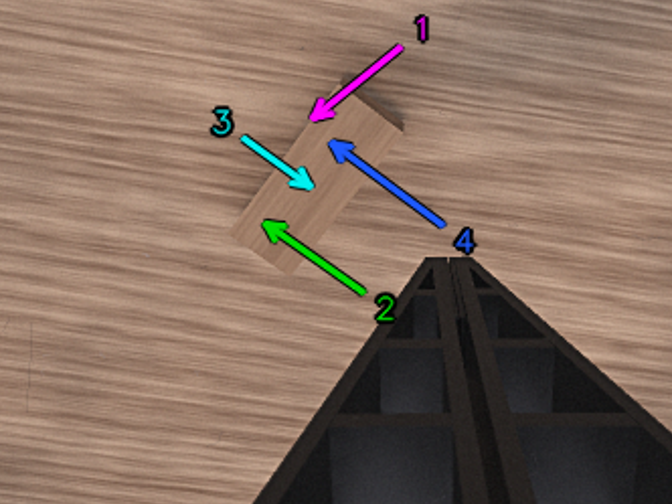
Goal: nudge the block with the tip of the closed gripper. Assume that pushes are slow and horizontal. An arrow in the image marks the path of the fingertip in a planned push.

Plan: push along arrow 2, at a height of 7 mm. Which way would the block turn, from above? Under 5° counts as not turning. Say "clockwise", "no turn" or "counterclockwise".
clockwise
